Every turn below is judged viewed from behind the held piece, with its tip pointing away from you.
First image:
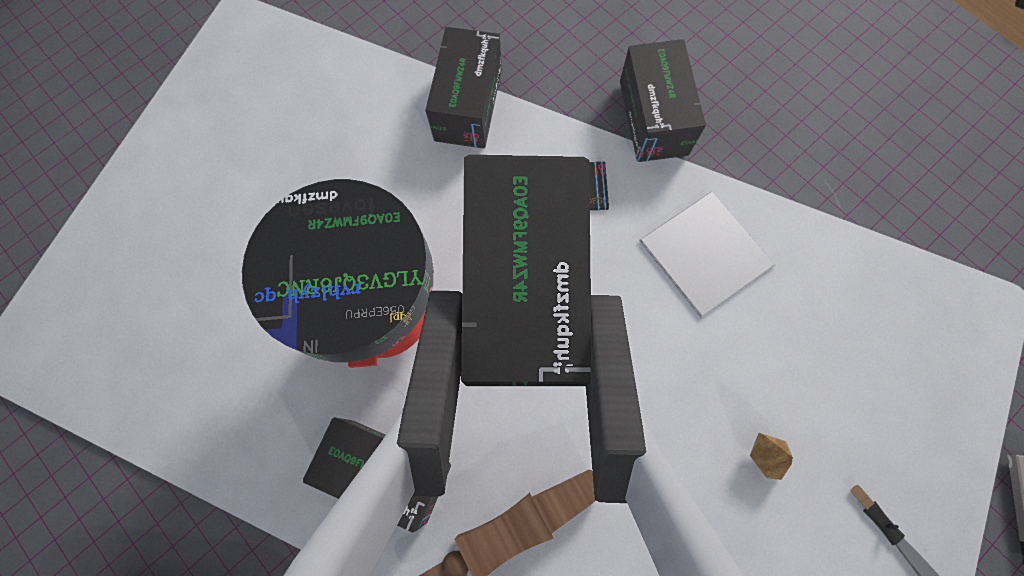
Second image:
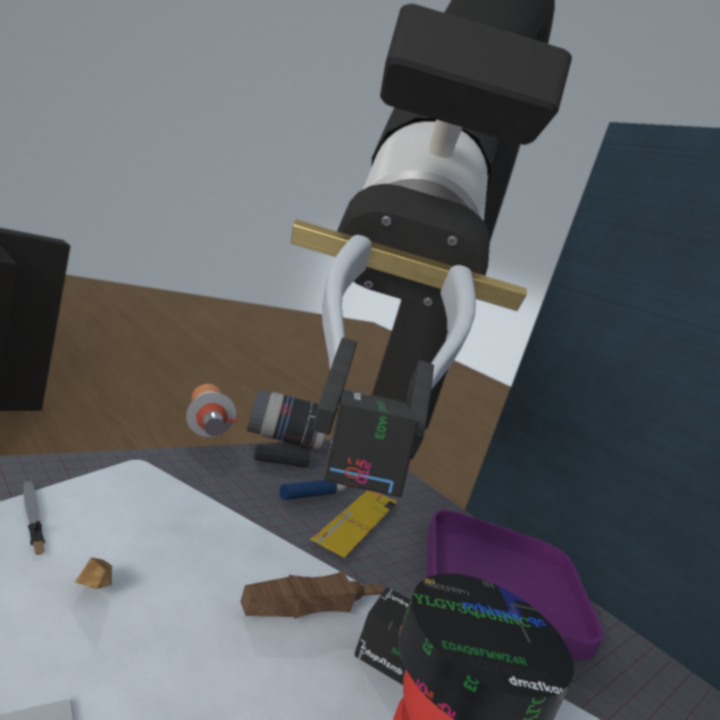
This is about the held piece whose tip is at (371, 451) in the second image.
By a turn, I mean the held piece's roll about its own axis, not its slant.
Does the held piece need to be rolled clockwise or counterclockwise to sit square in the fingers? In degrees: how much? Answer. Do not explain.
4° counterclockwise
